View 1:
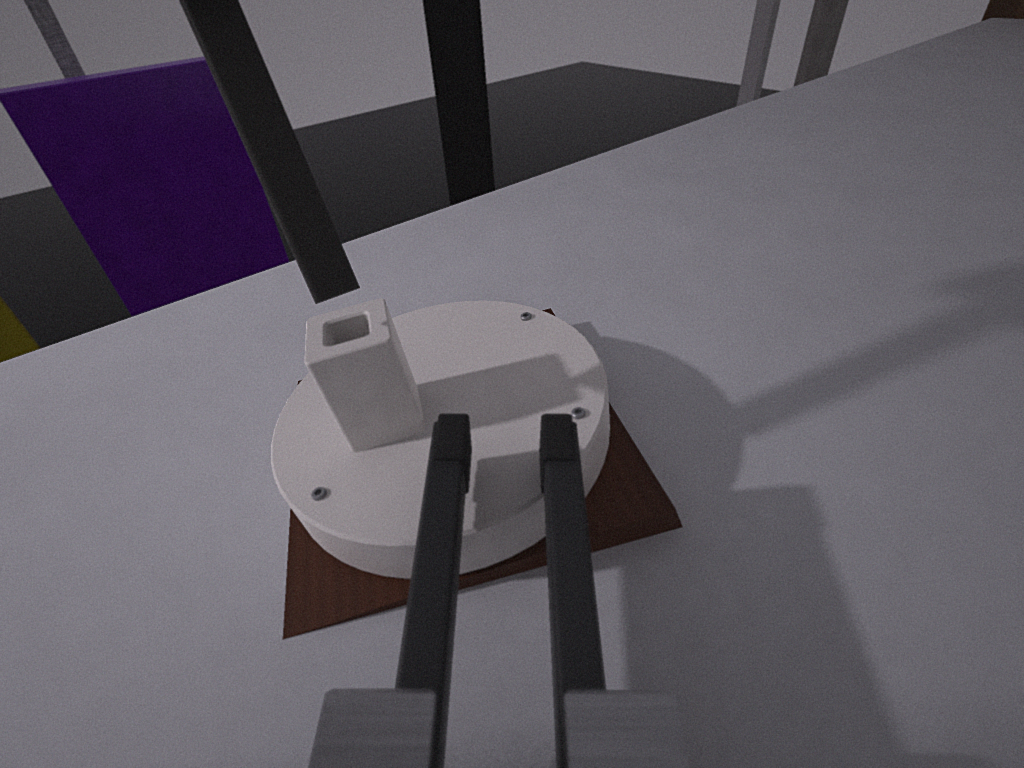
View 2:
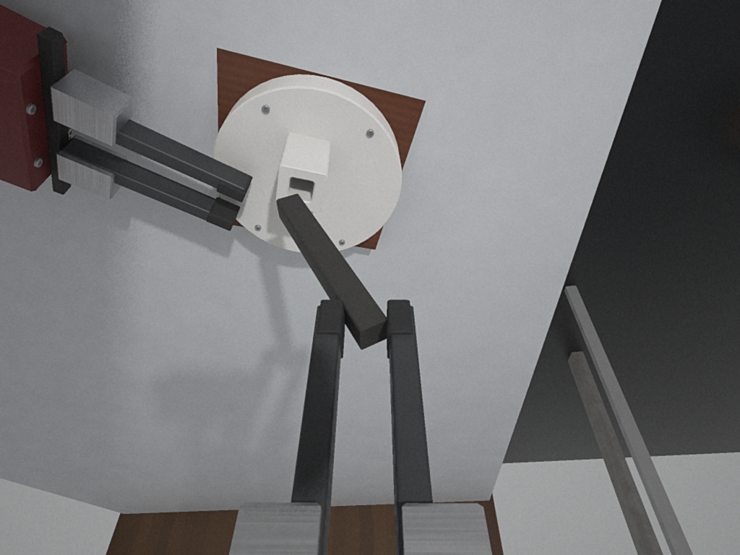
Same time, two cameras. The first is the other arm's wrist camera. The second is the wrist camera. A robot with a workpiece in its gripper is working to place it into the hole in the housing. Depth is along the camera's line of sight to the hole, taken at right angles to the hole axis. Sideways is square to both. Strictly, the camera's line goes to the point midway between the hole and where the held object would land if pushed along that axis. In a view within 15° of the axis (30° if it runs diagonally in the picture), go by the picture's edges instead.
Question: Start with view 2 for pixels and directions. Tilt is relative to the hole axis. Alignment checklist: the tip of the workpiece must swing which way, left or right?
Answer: right

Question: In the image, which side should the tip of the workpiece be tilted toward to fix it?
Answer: Right

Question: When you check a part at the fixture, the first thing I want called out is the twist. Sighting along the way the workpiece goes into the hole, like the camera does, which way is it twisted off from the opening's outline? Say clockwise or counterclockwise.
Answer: counterclockwise

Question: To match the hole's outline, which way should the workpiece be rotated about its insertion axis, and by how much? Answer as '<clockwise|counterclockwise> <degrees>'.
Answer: clockwise 14

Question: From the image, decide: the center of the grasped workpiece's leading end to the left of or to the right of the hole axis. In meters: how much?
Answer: Left, 0.0042 m

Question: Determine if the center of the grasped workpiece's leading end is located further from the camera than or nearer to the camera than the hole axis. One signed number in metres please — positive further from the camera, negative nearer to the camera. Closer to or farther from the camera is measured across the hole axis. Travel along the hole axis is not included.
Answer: 0.0022

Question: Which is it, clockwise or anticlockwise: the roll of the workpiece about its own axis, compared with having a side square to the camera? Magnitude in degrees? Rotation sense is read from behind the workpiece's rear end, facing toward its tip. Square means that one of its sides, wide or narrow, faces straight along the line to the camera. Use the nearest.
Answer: Clockwise, 20 deg

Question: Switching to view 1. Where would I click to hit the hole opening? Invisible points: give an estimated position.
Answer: [346, 328]

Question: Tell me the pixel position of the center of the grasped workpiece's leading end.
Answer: [337, 296]

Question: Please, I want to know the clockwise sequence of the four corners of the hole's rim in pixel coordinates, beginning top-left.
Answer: [324, 322], [366, 311], [369, 333], [325, 346]

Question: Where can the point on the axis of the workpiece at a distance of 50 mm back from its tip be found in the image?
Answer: [250, 96]

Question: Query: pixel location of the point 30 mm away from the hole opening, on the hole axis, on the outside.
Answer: [303, 230]

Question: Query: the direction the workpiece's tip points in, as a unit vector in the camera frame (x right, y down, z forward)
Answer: [0.33, 0.91, 0.26]

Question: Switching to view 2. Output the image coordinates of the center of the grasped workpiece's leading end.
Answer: [289, 206]

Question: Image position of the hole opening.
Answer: [300, 190]

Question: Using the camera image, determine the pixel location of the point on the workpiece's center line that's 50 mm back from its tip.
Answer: [331, 270]

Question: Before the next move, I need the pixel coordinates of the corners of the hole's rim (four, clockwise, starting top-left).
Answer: [289, 177], [314, 182], [311, 202], [287, 198]

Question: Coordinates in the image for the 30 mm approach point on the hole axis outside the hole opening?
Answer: [294, 226]

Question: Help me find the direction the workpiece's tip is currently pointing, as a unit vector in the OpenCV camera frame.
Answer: [-0.48, -0.64, 0.61]

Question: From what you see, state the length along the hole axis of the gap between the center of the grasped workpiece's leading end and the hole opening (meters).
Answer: 0.0126 m

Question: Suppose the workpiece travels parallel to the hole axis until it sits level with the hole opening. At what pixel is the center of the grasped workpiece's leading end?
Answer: [291, 192]

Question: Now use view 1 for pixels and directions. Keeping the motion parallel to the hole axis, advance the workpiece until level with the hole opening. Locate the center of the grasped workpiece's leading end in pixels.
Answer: [354, 334]
